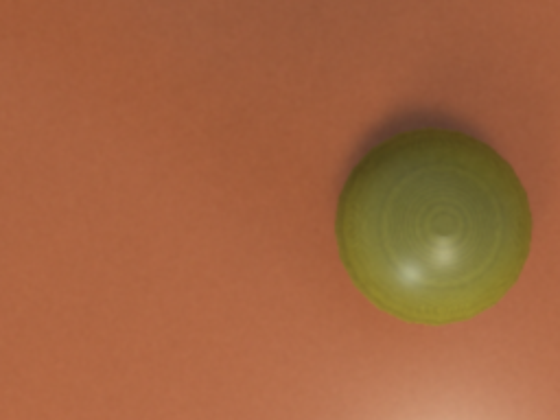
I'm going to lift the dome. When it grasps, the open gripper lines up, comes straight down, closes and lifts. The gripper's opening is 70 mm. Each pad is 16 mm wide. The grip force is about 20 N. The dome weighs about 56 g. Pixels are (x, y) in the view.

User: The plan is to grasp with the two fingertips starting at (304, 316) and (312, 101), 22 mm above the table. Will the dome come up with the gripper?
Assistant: No
